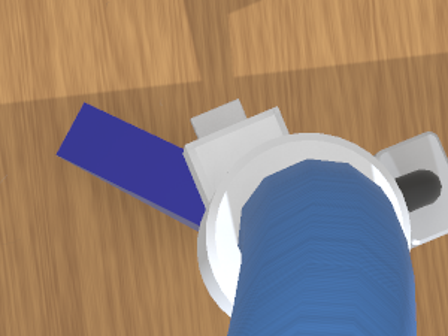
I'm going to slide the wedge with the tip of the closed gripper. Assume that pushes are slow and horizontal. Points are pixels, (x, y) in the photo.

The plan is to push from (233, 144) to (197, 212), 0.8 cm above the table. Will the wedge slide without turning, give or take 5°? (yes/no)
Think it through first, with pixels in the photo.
In the photo, it goes mostly down.
The center of mass is at (162, 176).
The push's line passes right of the center of mass.
Pushing down, right of the center of mass, turns it clockwise.
Answer: no
